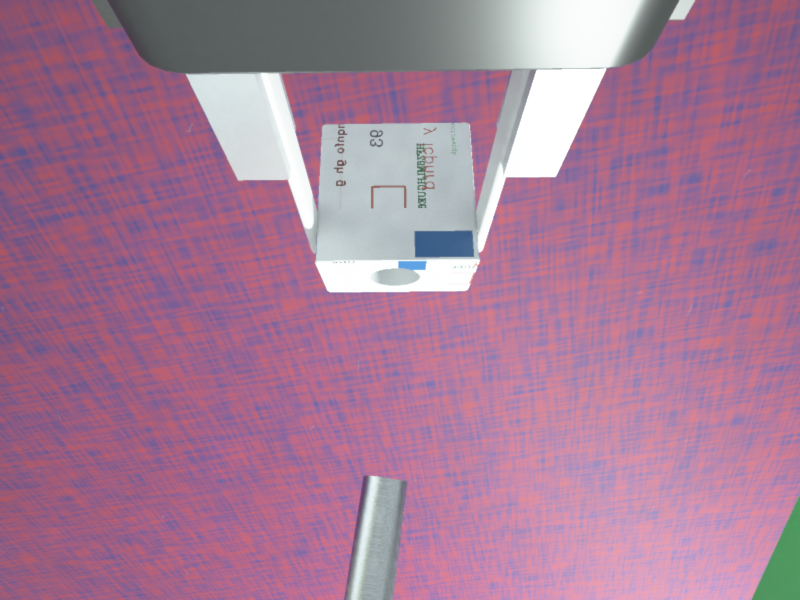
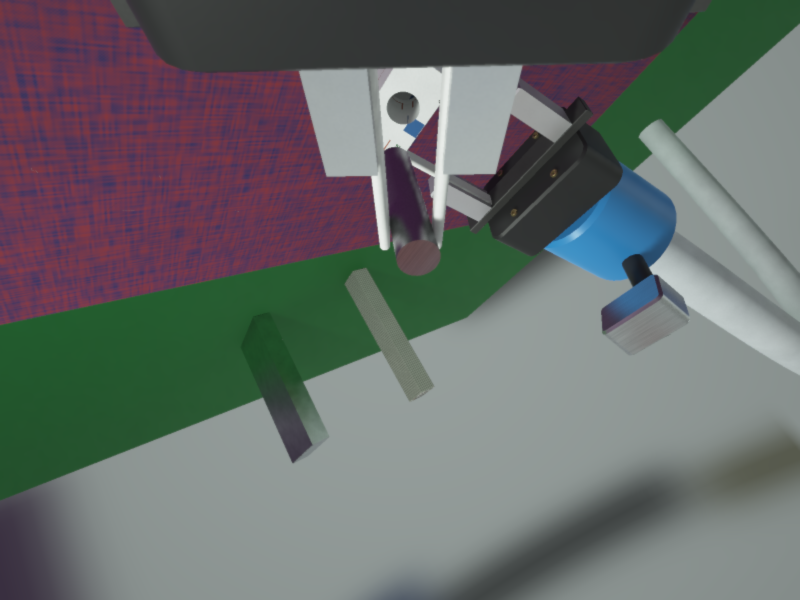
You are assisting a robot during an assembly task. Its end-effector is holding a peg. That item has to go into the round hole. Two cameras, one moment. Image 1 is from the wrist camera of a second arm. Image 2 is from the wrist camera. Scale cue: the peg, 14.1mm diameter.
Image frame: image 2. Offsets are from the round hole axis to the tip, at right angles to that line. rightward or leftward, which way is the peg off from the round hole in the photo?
leftward
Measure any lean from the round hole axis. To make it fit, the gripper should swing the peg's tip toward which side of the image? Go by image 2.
Right
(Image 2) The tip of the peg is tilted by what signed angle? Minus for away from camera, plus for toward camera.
-5°
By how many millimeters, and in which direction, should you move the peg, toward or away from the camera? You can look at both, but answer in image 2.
5 mm away from the camera
